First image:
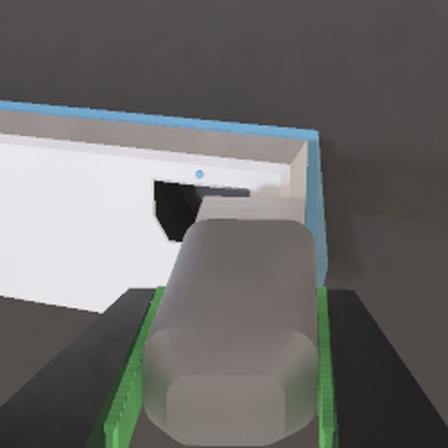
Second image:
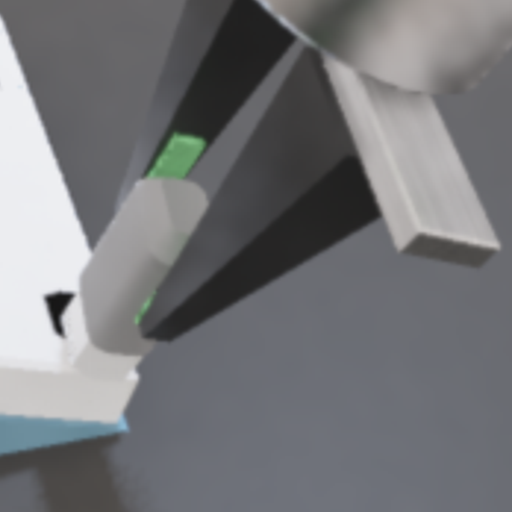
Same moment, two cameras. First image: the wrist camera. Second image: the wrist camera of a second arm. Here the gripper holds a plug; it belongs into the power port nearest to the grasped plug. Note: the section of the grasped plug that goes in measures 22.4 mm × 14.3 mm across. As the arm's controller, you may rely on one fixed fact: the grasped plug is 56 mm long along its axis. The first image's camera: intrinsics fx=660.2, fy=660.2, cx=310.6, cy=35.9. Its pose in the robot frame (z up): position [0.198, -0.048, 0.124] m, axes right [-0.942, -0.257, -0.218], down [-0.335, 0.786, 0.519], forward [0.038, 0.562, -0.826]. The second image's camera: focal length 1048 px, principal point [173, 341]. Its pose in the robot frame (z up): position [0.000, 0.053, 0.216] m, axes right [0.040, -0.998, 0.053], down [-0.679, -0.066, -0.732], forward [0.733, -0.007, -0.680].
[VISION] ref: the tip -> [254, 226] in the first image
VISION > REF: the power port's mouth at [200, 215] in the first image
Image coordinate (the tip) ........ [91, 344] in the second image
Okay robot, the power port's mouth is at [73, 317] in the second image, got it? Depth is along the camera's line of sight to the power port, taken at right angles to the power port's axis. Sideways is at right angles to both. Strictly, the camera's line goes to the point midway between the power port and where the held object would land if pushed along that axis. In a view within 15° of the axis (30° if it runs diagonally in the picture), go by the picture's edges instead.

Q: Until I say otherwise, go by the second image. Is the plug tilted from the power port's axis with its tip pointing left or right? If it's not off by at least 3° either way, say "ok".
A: Left

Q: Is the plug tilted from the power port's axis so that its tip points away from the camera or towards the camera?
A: Away

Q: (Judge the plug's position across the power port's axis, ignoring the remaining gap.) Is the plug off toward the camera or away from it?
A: toward

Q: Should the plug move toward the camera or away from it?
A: away
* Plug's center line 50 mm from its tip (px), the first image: [230, 383]
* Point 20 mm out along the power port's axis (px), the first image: [162, 259]
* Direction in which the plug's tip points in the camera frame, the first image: [-0.01, -0.19, 0.98]
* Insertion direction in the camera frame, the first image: [0.23, -0.19, 0.96]
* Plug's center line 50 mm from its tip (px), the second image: [177, 223]
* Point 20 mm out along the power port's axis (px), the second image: [98, 260]
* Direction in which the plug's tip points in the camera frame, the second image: [-0.45, 0.56, 0.70]
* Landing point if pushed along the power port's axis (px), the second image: [87, 352]
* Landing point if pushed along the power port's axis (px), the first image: [258, 220]

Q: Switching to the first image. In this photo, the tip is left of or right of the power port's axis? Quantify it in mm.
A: Right, 11.3 mm

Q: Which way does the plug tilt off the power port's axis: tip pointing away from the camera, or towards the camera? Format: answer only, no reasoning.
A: Away

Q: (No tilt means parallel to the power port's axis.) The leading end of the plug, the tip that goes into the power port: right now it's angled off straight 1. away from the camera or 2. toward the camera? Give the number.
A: 1
